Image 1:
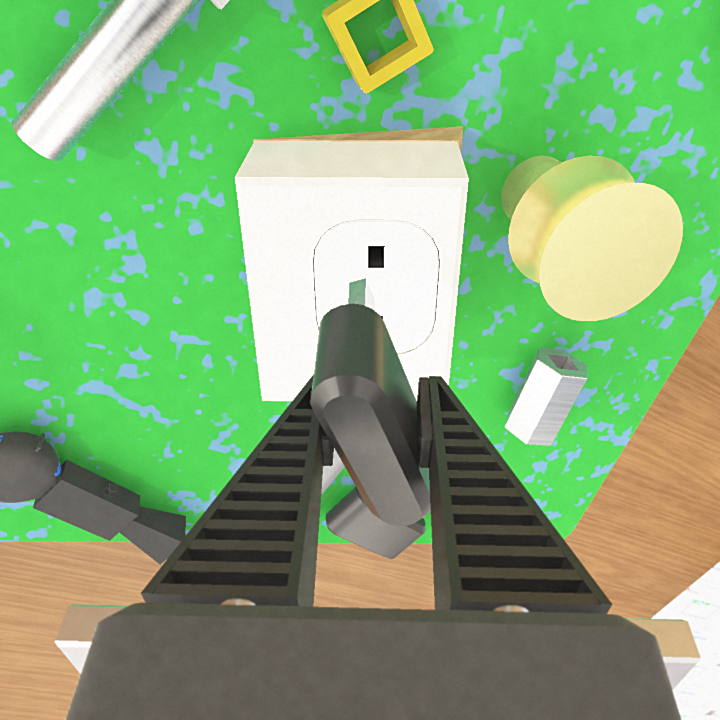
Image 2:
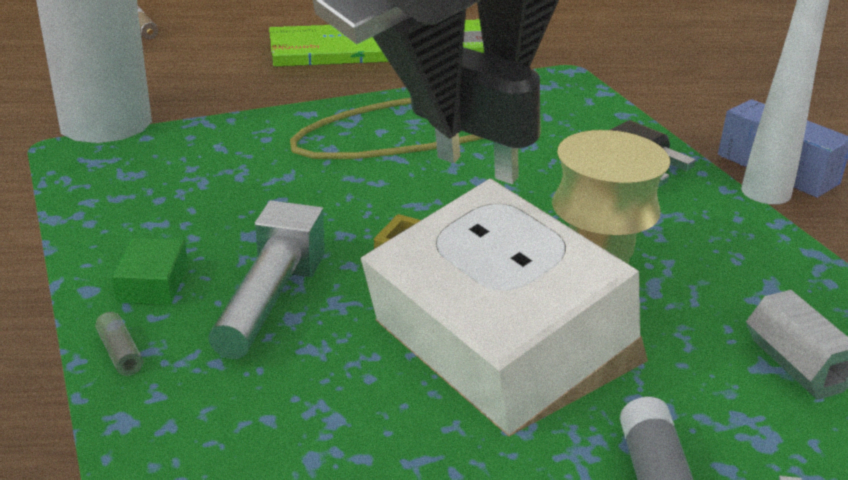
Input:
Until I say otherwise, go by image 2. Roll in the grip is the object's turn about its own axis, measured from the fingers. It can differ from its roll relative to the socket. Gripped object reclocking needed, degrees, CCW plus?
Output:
-19°
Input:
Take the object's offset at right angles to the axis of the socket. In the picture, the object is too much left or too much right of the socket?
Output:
Too much left
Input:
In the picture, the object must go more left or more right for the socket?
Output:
More right
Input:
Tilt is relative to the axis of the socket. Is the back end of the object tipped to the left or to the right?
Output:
right
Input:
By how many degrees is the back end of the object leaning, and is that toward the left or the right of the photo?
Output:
4°, toward the right.
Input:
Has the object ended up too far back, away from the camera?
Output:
Yes
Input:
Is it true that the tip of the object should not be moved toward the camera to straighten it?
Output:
No
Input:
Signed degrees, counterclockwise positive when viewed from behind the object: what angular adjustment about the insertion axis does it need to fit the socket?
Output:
-19
